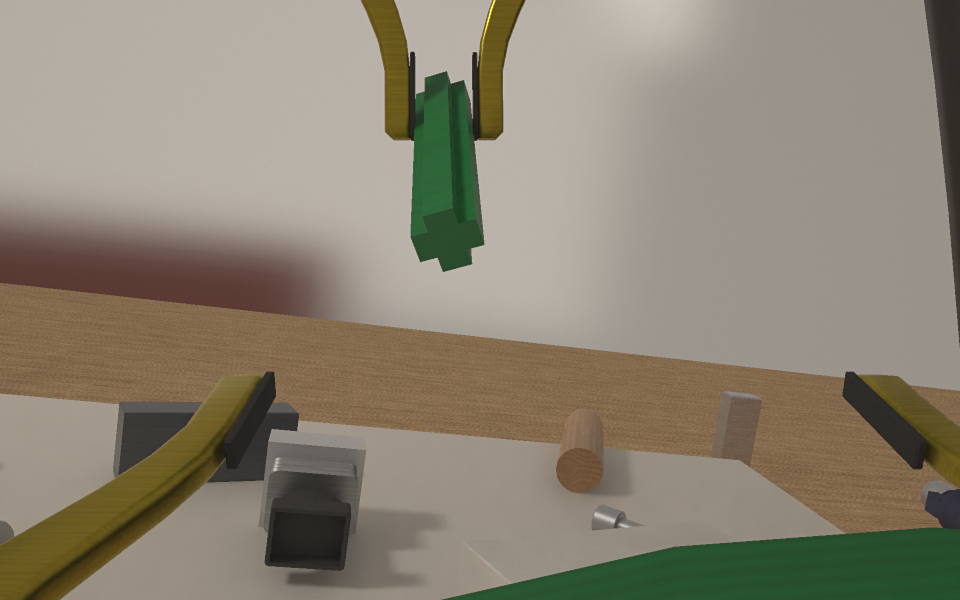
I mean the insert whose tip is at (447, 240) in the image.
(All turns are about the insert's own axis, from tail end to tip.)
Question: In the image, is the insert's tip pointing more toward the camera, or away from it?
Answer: Toward
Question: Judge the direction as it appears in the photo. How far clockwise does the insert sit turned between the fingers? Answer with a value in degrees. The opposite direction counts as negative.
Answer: -17.2
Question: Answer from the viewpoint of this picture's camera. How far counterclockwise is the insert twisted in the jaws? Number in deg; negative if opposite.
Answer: 17.2
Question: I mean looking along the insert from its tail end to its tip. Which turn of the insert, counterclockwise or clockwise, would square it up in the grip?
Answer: Counterclockwise
